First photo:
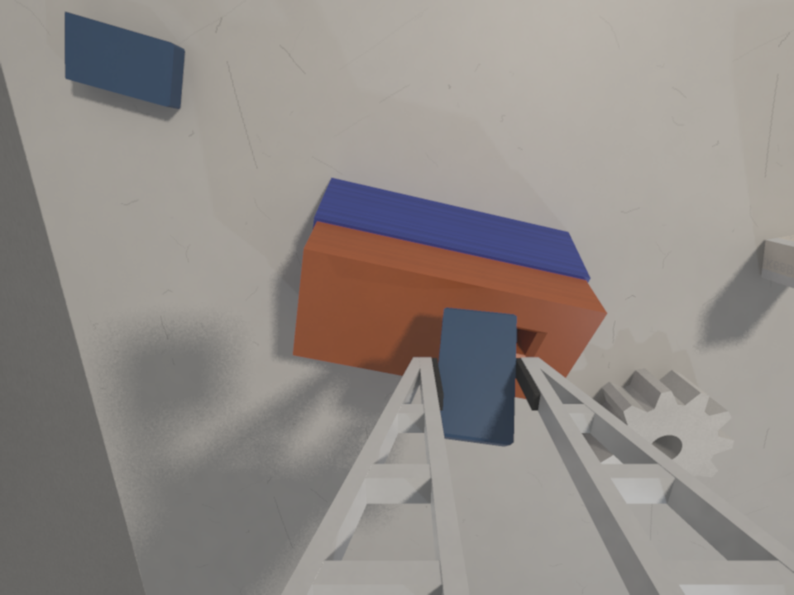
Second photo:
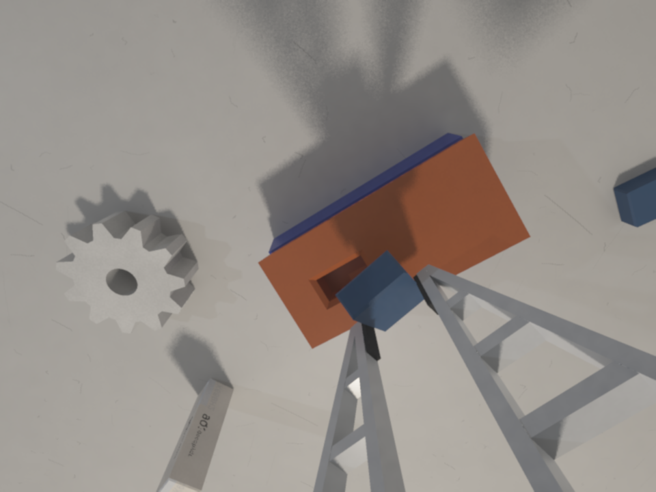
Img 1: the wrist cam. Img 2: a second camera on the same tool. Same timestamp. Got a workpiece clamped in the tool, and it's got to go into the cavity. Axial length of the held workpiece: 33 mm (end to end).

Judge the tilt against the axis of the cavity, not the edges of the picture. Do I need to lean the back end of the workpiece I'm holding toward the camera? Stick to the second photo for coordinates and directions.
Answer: No.

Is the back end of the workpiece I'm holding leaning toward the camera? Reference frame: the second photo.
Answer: Yes.

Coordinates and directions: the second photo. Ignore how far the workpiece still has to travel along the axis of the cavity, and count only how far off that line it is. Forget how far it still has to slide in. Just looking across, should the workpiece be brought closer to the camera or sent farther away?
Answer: closer

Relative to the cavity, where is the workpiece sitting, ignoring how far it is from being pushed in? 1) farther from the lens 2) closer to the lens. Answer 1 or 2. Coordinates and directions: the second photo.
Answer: 1

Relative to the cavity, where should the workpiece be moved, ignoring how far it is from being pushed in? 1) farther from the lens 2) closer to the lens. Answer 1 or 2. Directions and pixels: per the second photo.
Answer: 2

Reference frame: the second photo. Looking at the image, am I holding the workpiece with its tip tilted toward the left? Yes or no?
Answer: No

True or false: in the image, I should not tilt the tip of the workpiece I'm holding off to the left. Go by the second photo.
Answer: False

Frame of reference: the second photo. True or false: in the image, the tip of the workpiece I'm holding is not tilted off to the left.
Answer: True

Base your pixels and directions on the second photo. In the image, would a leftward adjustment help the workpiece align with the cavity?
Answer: Yes

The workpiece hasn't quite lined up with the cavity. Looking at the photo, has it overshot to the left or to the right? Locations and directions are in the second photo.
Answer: It has overshot to the right.

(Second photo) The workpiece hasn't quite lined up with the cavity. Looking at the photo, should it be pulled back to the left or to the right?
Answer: It should be pulled back to the left.

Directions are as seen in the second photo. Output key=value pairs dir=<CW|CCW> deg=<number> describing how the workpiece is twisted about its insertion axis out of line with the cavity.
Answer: dir=CCW deg=12.8

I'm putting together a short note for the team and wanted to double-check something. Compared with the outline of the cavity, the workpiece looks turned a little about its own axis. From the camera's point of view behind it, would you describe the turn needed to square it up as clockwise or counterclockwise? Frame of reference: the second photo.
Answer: Clockwise

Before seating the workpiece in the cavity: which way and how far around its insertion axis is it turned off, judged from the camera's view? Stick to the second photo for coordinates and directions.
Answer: counterclockwise 12.8°
